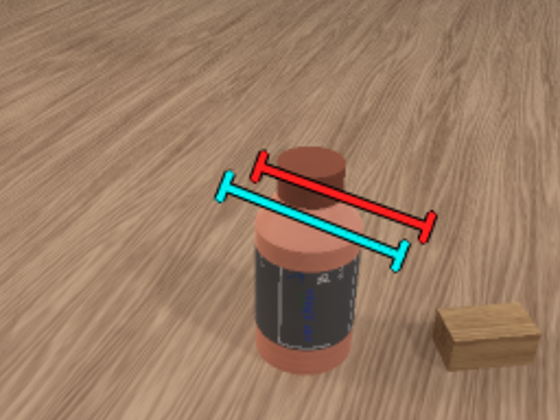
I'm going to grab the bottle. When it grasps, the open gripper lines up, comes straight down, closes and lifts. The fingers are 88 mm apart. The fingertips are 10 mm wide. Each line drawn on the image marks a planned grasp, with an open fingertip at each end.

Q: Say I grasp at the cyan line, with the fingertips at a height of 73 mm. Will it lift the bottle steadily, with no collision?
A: Yes.
